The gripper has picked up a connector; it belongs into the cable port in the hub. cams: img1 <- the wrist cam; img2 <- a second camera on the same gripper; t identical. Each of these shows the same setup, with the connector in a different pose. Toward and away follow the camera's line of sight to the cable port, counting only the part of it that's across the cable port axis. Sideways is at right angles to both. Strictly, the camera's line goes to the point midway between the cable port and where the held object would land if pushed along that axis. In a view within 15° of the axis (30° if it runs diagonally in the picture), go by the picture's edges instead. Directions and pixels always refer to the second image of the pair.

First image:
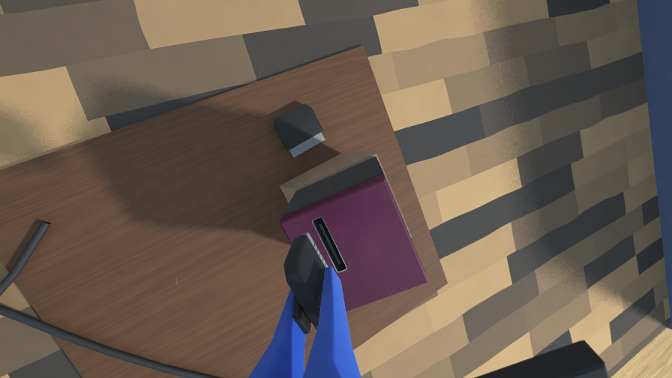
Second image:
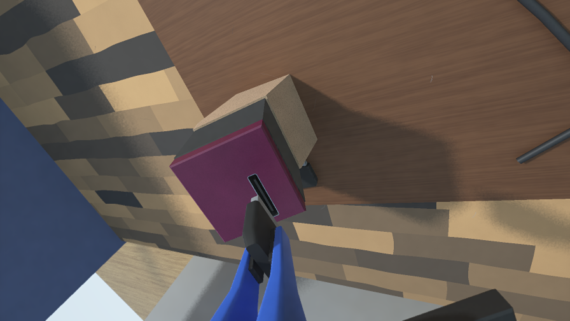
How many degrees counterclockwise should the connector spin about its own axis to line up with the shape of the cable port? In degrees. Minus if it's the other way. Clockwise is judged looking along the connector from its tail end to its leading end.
-3

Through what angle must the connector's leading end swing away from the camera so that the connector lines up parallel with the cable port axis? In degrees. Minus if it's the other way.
0

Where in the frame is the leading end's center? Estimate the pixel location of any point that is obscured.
(269, 217)

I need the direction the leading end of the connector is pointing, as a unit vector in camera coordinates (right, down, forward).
[-0.04, -0.44, 0.90]

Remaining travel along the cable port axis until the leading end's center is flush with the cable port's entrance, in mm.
20.0 mm

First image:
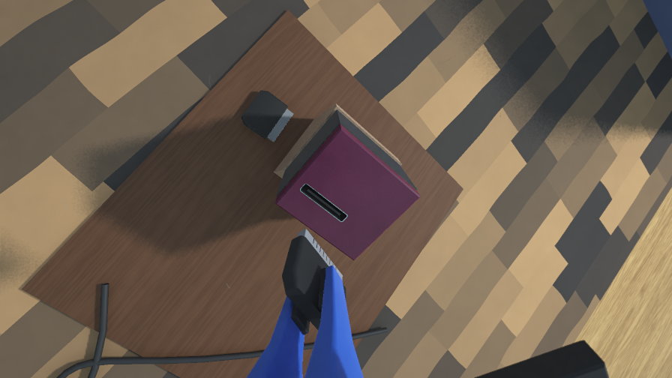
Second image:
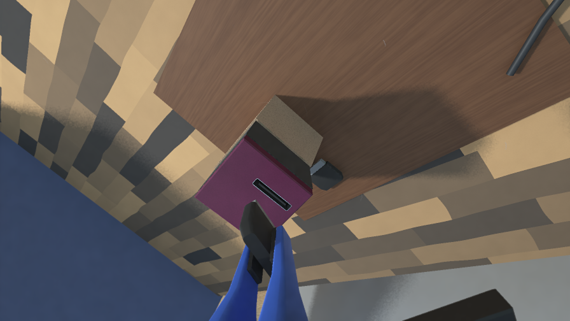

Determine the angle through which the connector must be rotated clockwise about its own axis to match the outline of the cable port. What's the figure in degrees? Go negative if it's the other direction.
-17

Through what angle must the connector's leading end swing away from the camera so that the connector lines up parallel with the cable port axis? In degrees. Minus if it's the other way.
-6

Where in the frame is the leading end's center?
(268, 223)

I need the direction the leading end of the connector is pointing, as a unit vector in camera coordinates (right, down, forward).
[-0.04, -0.24, 0.97]

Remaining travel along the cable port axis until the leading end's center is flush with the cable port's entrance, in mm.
46.6 mm

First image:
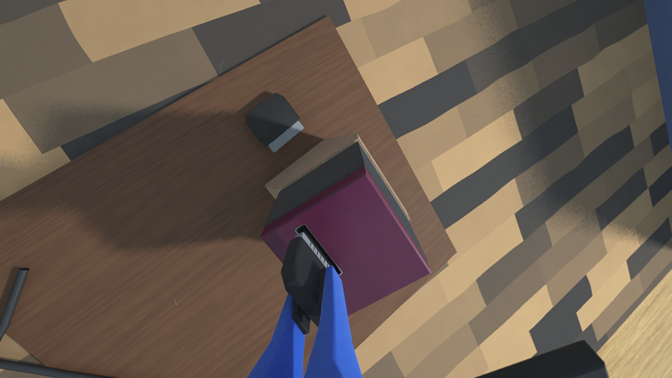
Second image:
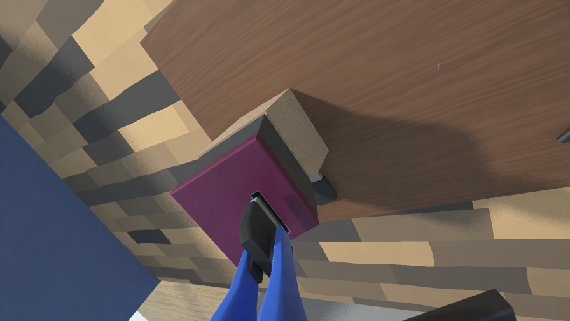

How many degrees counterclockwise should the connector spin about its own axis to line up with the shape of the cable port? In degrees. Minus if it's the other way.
0

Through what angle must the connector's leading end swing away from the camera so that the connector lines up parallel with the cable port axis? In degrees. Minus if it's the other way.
0

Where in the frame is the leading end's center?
(270, 219)

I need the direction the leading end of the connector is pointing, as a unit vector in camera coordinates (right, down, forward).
[0.00, -0.36, 0.93]

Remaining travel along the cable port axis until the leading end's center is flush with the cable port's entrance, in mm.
6.0 mm

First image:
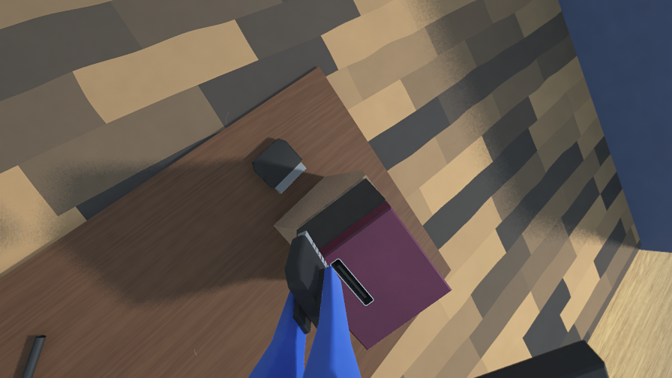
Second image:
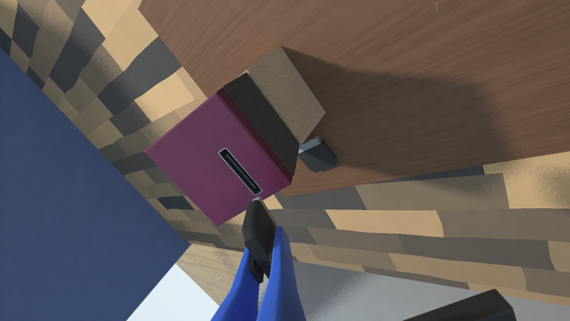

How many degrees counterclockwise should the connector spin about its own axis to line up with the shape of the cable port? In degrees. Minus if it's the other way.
9

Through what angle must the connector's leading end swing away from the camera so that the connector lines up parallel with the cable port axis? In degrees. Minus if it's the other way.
-8

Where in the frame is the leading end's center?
(270, 220)

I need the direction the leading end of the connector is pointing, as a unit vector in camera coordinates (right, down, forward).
[0.00, -0.35, 0.94]

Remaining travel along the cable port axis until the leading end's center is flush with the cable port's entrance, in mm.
12.9 mm

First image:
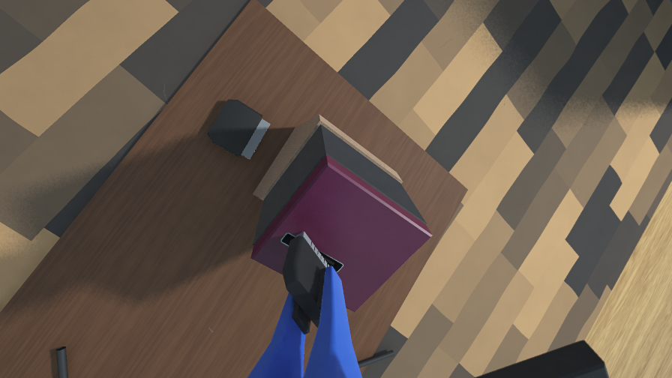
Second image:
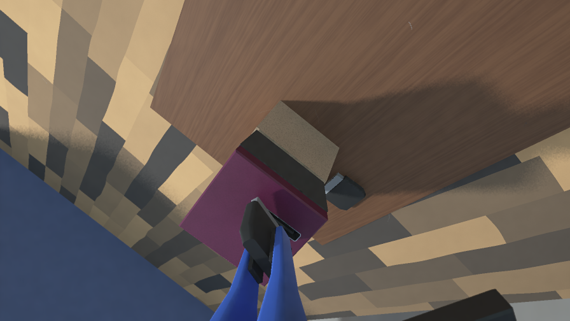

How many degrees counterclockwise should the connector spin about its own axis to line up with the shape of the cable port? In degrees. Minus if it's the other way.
21

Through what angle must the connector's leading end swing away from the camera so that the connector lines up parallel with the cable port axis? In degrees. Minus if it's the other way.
4

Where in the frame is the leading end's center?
(270, 220)

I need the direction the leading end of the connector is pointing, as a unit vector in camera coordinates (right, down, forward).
[0.00, -0.35, 0.94]

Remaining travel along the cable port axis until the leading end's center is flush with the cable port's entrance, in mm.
2.1 mm

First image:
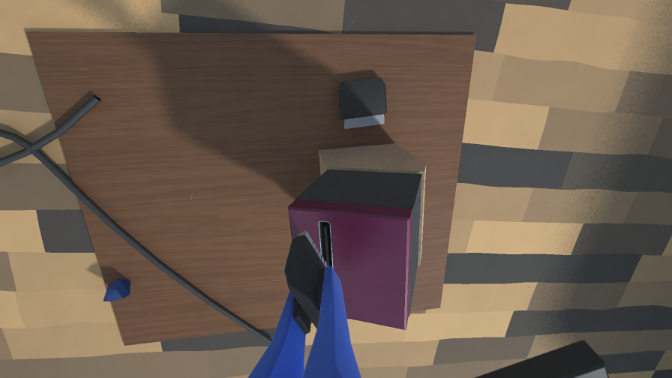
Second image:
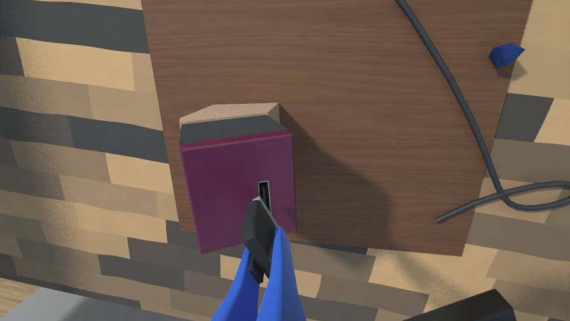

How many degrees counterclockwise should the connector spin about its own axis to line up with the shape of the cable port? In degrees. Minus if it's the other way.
-24

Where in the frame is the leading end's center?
(270, 220)

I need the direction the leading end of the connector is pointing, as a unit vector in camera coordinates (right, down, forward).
[0.00, -0.35, 0.94]

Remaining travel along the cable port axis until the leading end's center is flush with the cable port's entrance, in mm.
10.8 mm
